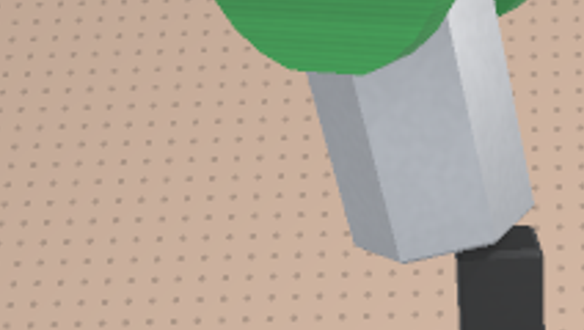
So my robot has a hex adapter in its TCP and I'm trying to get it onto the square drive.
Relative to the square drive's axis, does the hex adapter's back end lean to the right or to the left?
left

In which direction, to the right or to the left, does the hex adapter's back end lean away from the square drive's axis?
left

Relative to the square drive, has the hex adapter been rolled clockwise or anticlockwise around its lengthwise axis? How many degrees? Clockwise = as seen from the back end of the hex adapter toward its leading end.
0 degrees

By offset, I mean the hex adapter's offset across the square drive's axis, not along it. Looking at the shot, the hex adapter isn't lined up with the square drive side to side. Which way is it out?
Left

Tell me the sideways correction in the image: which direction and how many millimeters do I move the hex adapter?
Right, 3.9 mm

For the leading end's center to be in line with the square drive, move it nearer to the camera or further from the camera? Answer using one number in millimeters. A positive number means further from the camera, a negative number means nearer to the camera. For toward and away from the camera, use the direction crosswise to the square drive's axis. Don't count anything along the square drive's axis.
0.9
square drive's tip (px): [497, 238]
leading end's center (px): [445, 228]
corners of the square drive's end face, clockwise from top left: [459, 228], [529, 224], [537, 248], [463, 252]
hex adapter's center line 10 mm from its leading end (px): [413, 94]
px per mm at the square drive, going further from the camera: 4.5
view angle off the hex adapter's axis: 72 degrees
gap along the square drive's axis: 1.2 mm
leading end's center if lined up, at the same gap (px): [496, 222]
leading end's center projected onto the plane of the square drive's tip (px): [446, 244]
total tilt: 10 degrees
